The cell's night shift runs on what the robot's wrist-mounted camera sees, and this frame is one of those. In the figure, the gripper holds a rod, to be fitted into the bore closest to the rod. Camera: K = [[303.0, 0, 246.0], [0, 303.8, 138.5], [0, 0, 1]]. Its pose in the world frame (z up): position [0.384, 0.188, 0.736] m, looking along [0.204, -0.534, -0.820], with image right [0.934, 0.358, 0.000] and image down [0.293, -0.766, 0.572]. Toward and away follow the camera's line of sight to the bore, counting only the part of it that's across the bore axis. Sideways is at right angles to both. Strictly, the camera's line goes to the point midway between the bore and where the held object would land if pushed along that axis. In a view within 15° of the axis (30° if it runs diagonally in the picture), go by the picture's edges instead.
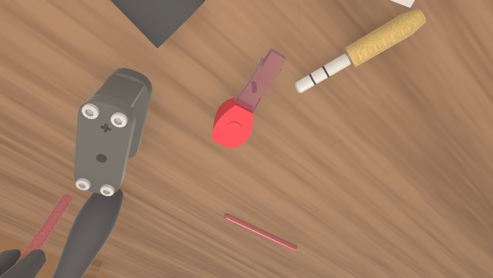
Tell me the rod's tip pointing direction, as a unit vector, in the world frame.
[0.00, 0.00, -1.00]

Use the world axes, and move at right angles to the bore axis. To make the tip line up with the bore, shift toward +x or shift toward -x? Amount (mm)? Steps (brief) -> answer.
Move to the right ≈ 3.1 mm, along [0.95, -0.30, 0.00]
Move away from the viewer ≈ -1.7 mm, along [-0.30, -0.95, 0.00]
x: 3.1 × 0.95 + -1.7 × -0.3 = 3.5 mm
Final answer: 3.5 mm +x

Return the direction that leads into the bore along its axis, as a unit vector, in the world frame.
[0.00, 0.00, -1.00]

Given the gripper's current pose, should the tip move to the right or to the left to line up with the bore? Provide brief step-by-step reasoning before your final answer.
Tip at (68,195), bore at (101,158)
Gap along the axis ≈ 25.4 mm
Pushed straight in, it lands at (94,157)
Its miss has a component of 6.8 px to the left
Scale that way ≈ 2.22 px/mm
Offset = 6.8 / 2.22 = 3.1 mm
Final answer: right

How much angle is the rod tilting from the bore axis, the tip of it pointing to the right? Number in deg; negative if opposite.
0

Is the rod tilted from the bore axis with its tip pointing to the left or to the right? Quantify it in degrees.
0°
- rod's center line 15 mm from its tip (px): (49,224)
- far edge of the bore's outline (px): (99,161)
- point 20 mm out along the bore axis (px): (83,187)
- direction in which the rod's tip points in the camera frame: [0.00, -0.57, 0.82]
